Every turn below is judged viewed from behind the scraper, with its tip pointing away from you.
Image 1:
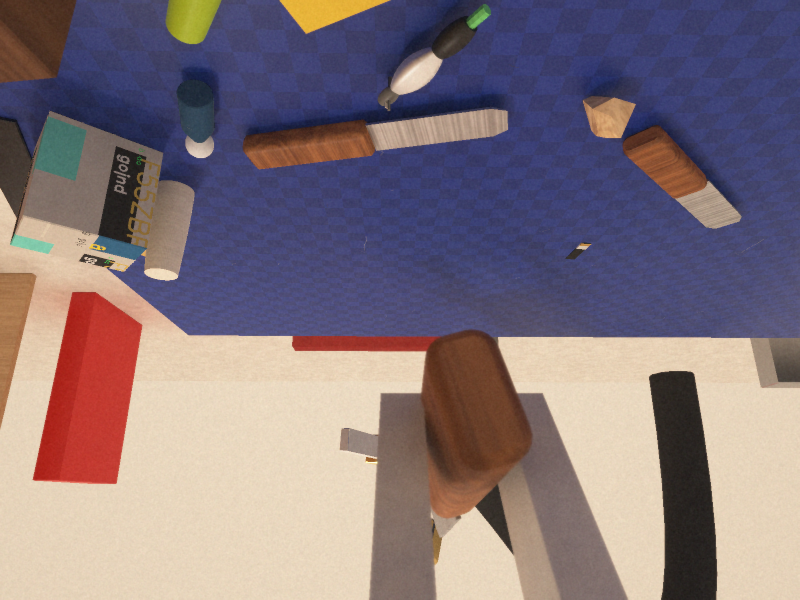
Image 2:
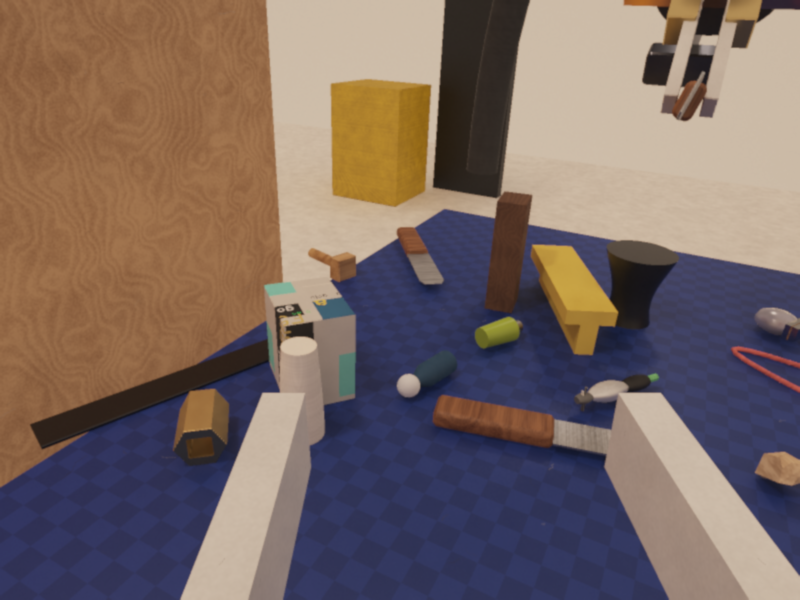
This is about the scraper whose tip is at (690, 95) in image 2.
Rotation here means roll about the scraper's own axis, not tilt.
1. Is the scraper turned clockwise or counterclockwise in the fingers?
counterclockwise
